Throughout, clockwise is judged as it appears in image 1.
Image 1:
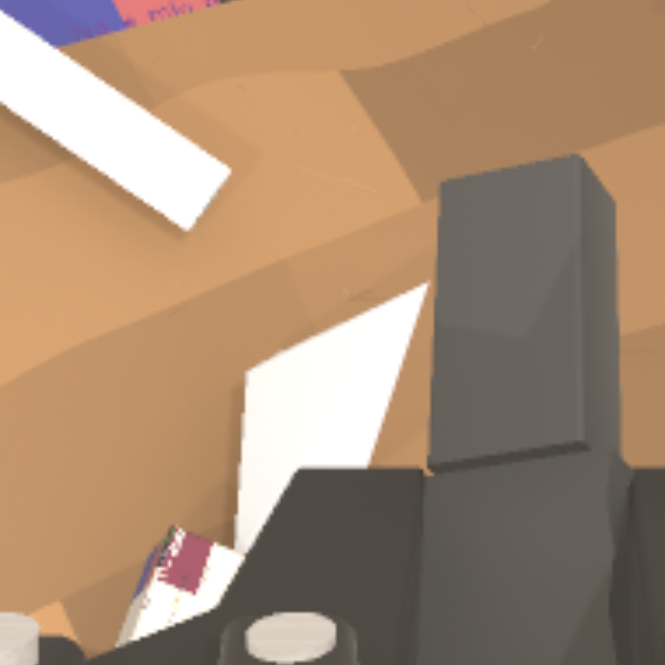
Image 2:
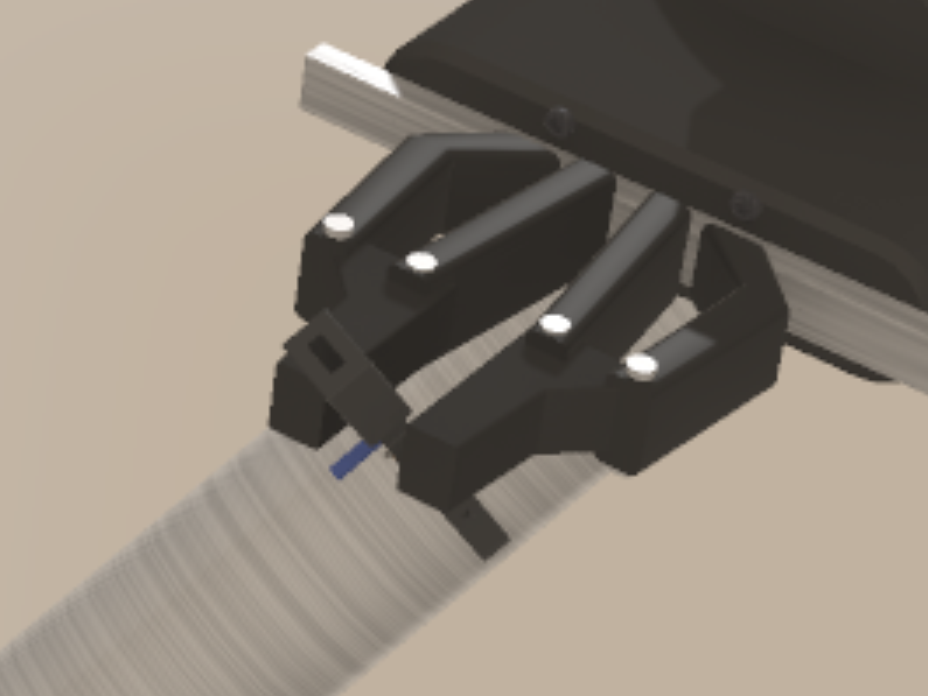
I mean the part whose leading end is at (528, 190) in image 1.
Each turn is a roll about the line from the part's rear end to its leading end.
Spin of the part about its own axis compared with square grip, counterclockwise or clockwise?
counterclockwise
